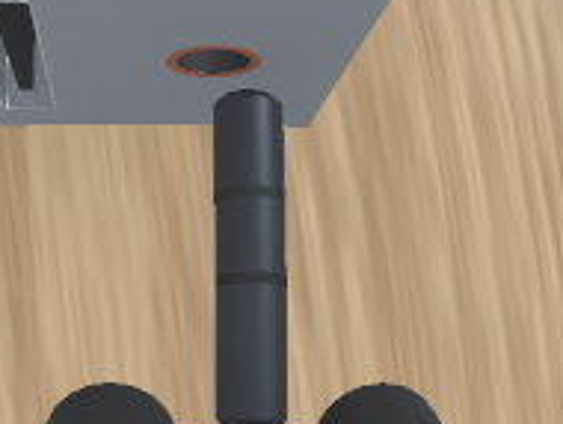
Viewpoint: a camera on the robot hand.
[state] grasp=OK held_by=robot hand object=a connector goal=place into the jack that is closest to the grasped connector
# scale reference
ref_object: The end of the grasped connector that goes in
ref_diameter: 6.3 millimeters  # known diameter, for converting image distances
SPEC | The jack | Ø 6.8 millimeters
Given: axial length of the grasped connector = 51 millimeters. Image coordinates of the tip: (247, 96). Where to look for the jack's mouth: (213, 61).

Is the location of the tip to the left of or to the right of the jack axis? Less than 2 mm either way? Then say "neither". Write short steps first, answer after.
Tip at (247, 96), jack at (213, 61)
Gap along the axis ≈ 3.0 mm
Pushed straight in, it lands at (246, 66)
Its miss has a component of 33.0 px right
Scale that way ≈ 11.07 px/mm
Offset = 33.0 / 11.07 = 3.0 mm
=> right
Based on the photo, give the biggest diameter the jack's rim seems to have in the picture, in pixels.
75 px
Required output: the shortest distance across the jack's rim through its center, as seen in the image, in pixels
25 px
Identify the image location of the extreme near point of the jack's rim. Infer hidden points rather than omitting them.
(212, 48)
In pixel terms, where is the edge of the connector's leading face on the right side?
(272, 96)
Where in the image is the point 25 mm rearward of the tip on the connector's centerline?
(251, 373)
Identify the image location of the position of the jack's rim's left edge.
(176, 62)
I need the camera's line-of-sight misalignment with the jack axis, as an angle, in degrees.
70°
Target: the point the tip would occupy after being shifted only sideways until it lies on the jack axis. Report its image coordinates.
(214, 92)
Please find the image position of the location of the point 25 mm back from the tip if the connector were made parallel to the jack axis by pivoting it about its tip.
(251, 373)
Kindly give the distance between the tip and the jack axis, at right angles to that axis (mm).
3.3 mm
